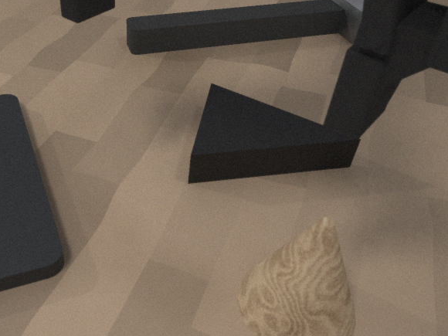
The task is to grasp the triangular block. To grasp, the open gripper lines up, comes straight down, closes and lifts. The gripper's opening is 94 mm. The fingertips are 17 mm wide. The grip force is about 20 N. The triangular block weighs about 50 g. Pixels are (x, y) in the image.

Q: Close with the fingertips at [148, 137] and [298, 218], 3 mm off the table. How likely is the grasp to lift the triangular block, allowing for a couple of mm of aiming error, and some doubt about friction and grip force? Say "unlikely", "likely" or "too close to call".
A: too close to call
